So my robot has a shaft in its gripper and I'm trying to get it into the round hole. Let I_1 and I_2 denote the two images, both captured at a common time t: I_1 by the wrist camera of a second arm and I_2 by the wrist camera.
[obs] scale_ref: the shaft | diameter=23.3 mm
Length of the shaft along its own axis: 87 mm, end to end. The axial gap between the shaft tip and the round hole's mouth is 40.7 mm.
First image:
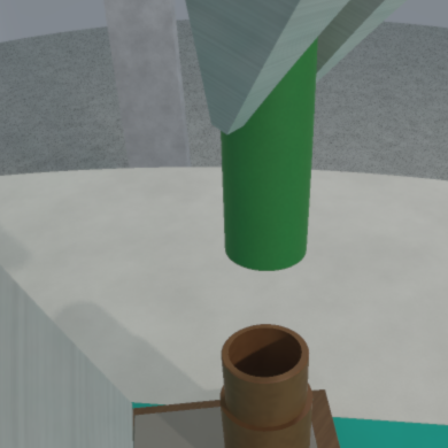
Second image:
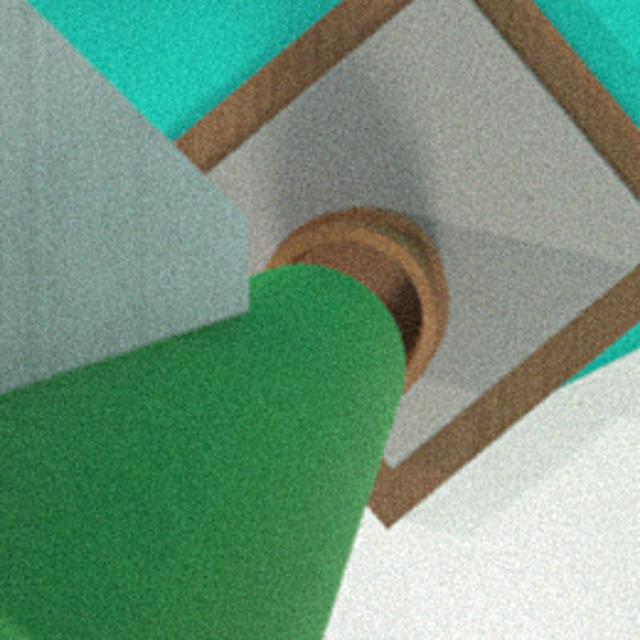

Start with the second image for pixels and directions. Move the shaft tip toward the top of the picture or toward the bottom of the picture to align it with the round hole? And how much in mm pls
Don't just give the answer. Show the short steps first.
Tip at [301, 367], round hole at [343, 320]
Gap along the axis ≈ 40.7 mm
Pushed straight in, it lands at [335, 320]
Its miss has a component of 0.0 px toward the bottom of the picture
Scale that way ≈ 6.55 px/mm
Offset = 0.0 / 6.55 = 0.0 mm
Answer: 0.0 mm

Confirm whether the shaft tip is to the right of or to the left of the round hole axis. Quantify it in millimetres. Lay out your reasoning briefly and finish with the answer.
Tip at [301, 367], round hole at [343, 320]
Gap along the axis ≈ 40.7 mm
Pushed straight in, it lands at [335, 320]
Its miss has a component of 8.6 px to the left
Scale that way ≈ 6.56 px/mm
Offset = 8.6 / 6.56 = 1.3 mm
Answer: 1.3 mm left

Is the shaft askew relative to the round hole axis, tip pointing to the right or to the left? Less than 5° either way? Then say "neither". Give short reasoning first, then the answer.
Tip at [301, 367]
50 mm back along its center line: [168, 510]
If it were straight, that would be at [201, 509]
The difference has a component of 32.9 px to the left
At about 16.11 px/mm, that's 32.9 / 16.11 = 2.0 mm
Its rear end leans asin(2.0 / 50) = 2° that way, so its tip points to the right
Answer: neither

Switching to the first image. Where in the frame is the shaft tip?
[265, 247]

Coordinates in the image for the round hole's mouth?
[265, 351]

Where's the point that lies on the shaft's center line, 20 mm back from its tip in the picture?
[266, 185]

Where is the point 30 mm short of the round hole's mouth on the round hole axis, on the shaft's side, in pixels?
[262, 276]

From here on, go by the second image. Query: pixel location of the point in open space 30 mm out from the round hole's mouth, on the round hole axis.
[323, 352]

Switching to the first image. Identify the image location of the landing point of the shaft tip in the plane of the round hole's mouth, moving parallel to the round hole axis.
[268, 352]

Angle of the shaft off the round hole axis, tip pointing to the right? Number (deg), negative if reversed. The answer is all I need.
-2

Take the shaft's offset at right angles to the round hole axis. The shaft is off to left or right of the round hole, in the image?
Right

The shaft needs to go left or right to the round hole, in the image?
Left
